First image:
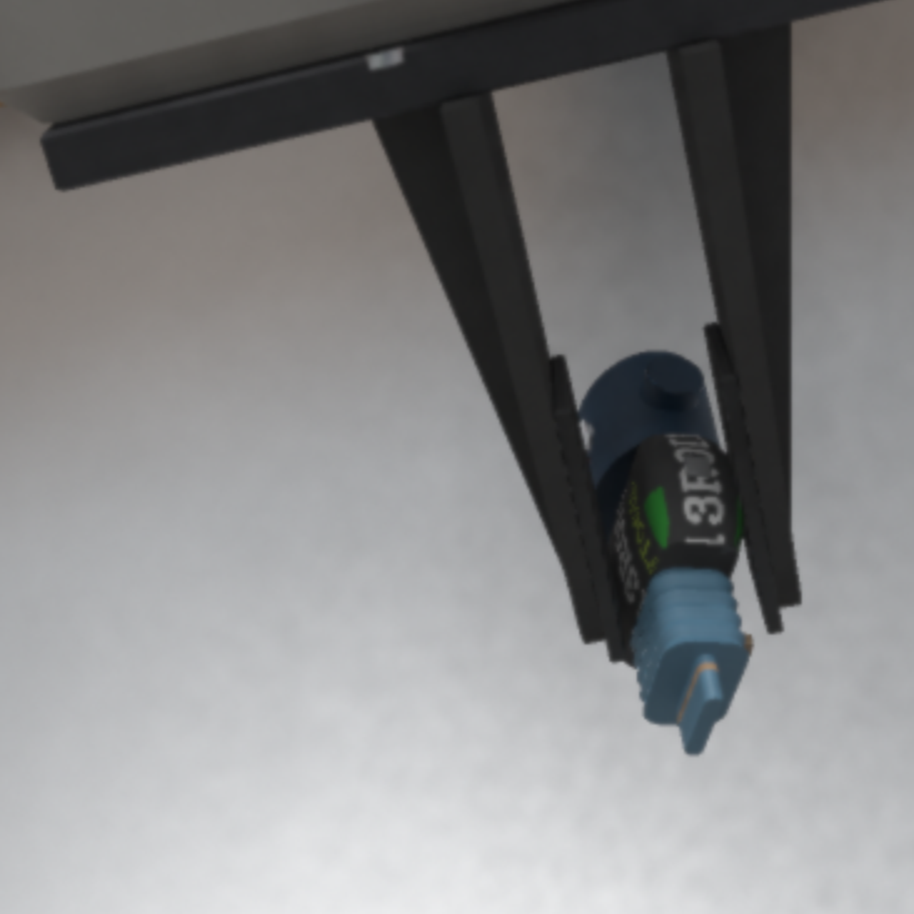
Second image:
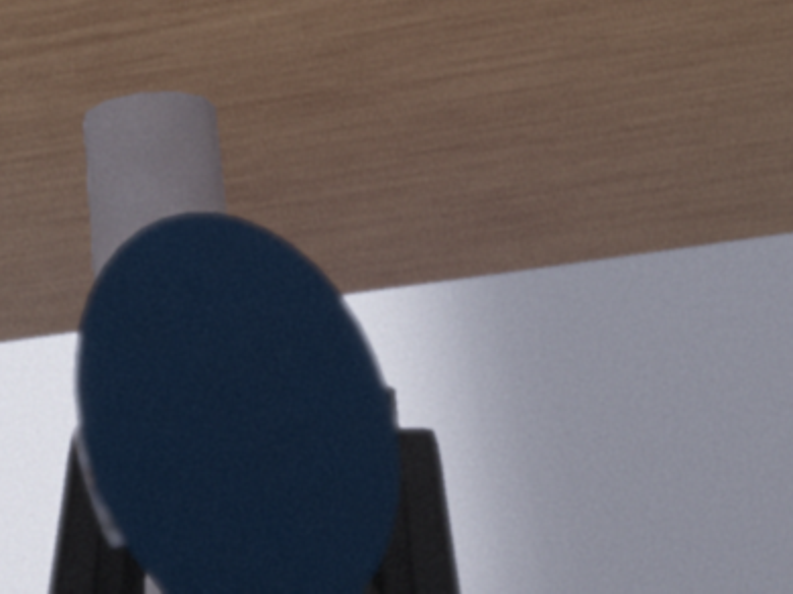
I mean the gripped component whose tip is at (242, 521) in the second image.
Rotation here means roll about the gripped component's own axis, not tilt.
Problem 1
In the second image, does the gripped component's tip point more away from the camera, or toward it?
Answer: away
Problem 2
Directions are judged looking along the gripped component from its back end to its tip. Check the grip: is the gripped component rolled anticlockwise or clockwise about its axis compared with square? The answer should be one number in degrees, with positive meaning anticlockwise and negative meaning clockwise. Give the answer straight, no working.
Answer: 21.3
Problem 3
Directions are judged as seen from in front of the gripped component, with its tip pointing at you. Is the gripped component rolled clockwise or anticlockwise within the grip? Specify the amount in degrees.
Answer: clockwise, 21.3°
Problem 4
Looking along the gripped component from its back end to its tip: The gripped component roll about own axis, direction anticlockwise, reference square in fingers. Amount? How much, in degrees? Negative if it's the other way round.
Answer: 21.3
